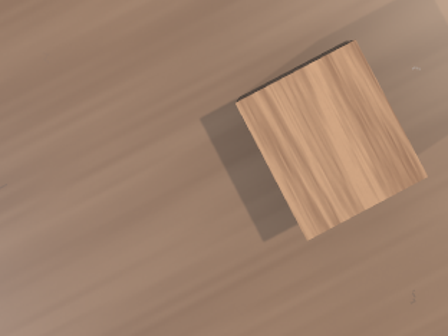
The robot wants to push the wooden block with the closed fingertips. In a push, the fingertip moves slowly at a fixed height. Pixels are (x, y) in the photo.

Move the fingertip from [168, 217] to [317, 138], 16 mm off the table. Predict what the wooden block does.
It slides along with almost no turn.
